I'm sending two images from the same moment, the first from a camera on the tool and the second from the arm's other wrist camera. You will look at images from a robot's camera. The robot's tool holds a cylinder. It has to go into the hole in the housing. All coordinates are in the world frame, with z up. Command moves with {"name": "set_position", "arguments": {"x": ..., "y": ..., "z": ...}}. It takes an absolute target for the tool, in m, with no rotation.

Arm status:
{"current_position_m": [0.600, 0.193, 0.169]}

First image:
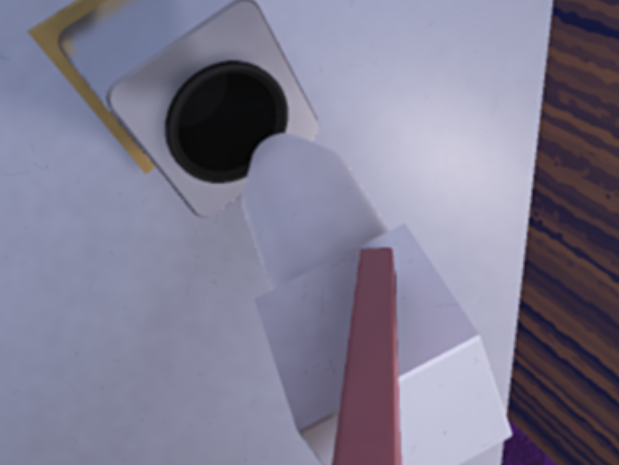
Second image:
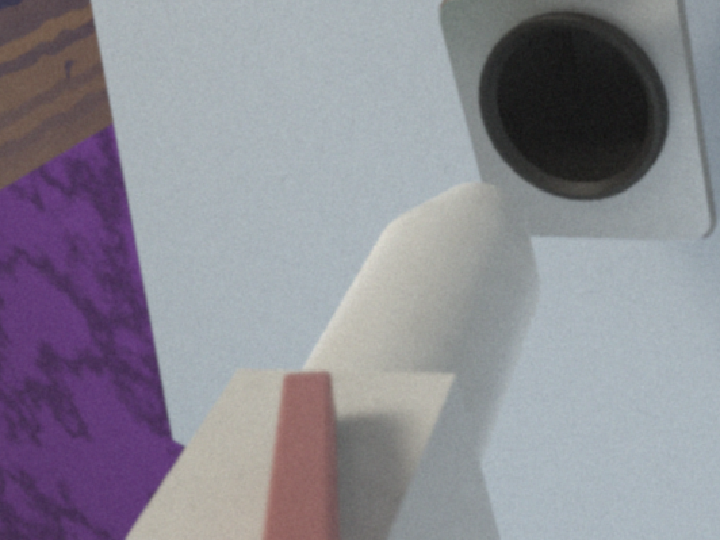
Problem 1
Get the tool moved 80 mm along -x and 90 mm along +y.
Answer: {"name": "set_position", "arguments": {"x": 0.520, "y": 0.283, "z": 0.169}}
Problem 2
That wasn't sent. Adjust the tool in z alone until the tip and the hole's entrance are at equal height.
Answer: {"name": "set_position", "arguments": {"x": 0.600, "y": 0.193, "z": 0.131}}
